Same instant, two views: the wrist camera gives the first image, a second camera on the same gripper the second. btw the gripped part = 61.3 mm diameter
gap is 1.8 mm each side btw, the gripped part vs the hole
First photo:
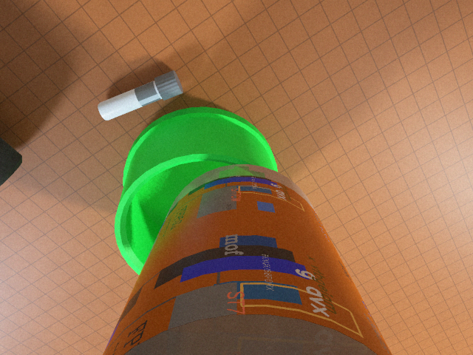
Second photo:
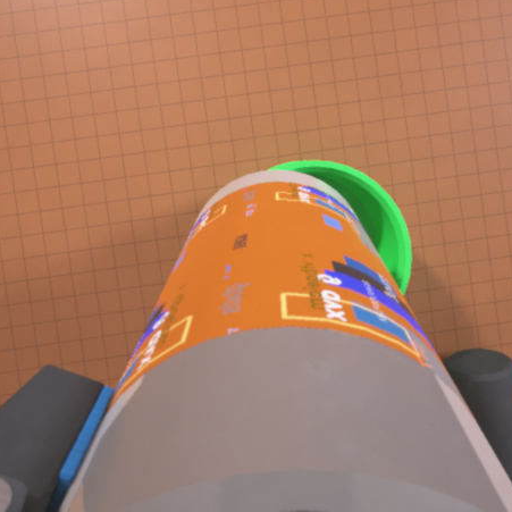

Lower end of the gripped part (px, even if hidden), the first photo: [241, 237]
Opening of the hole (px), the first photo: [204, 231]
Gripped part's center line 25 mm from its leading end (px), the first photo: [242, 268]
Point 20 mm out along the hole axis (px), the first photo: [206, 264]
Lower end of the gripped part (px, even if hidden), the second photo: [277, 252]
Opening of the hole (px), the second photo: [314, 257]
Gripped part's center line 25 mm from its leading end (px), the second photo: [278, 286]
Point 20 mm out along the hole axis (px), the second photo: [321, 267]
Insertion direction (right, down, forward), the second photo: [-0.02, -0.01, 1.00]
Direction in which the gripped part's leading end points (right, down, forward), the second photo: [-0.01, -0.27, 0.96]
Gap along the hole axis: 8.9 mm
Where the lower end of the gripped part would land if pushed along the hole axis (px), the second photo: [276, 248]
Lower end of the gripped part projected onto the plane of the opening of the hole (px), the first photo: [239, 223]
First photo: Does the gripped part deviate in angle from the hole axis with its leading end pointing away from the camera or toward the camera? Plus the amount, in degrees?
Away, 14 degrees
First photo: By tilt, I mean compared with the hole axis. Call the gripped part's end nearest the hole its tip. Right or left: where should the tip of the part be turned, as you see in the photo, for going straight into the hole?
left
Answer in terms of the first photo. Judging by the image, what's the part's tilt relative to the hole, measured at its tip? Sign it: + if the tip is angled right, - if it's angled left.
5°
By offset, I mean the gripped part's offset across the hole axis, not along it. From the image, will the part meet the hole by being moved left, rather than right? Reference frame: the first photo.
Yes
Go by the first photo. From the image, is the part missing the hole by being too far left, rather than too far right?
No
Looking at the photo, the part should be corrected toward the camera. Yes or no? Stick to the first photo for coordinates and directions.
No
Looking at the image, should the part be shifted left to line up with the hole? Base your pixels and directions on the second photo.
No
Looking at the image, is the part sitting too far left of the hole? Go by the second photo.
Yes
